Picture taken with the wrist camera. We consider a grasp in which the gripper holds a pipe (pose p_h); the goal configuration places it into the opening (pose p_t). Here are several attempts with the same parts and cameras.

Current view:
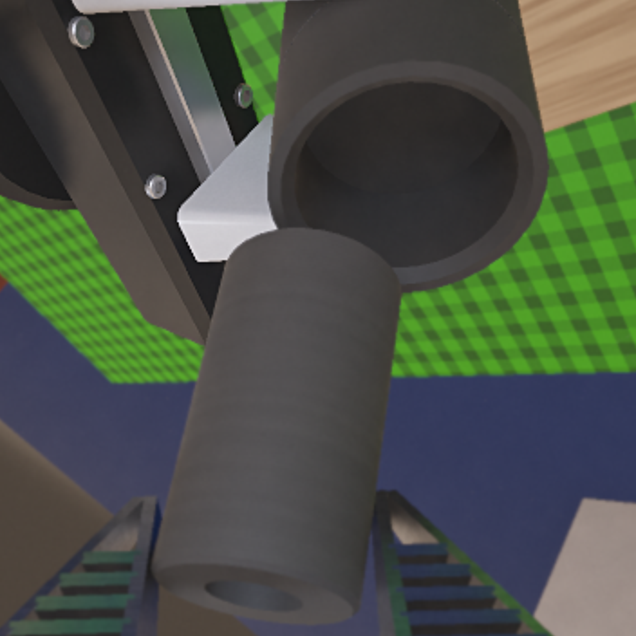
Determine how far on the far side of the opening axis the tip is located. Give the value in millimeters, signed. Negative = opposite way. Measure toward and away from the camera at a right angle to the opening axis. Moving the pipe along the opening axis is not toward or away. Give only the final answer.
14.0
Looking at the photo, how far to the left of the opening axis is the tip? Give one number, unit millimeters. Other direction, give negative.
14.5
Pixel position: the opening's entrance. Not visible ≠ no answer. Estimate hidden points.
(404,194)

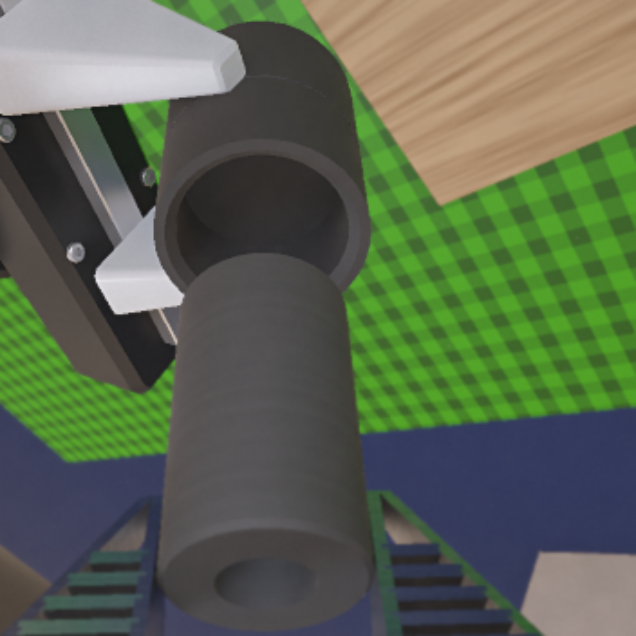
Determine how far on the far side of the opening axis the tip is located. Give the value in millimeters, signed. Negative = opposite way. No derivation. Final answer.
0.0
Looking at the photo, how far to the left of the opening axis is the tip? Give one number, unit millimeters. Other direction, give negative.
0.0
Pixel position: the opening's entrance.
(262,240)

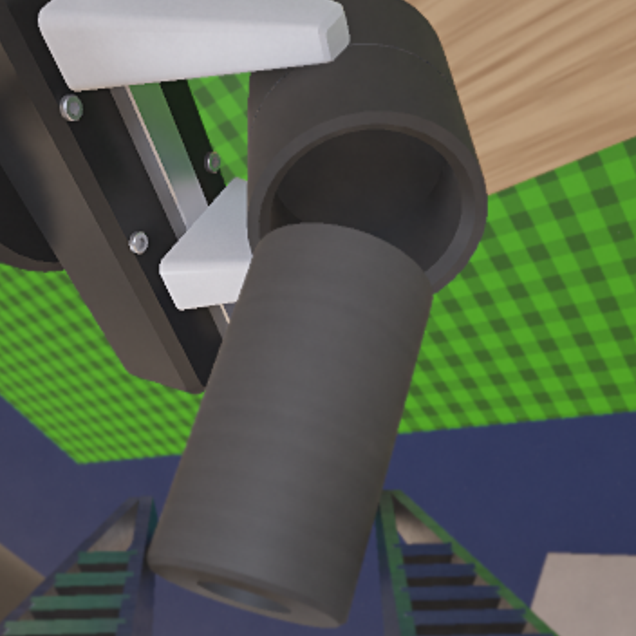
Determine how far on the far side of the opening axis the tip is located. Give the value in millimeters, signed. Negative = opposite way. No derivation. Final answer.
-3.0
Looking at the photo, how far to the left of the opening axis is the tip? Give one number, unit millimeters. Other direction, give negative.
5.2
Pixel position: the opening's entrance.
(366,226)
